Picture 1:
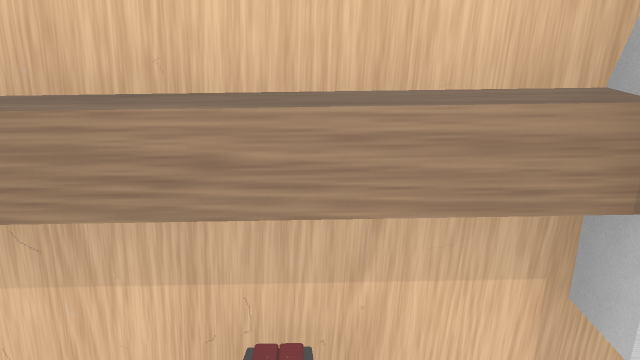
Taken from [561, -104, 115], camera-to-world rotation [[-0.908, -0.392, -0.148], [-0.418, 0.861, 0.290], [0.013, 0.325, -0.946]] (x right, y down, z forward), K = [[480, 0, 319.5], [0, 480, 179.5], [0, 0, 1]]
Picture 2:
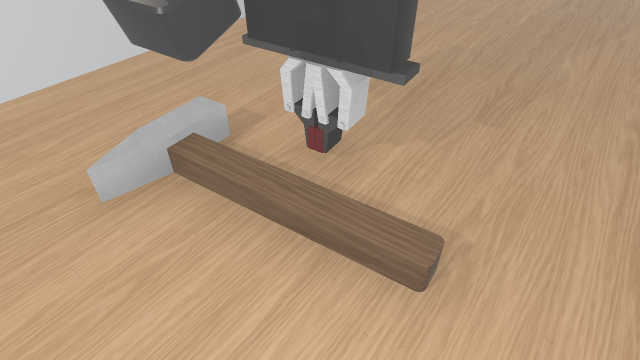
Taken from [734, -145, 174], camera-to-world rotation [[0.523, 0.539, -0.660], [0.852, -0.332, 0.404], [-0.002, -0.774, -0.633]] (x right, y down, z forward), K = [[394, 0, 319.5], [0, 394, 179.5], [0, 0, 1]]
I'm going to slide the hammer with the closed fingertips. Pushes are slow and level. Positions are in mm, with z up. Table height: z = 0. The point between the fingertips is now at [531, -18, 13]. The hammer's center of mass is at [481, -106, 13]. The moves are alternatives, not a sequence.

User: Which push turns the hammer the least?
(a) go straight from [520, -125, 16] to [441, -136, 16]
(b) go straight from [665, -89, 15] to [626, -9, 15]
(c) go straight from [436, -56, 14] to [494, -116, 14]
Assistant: (c)
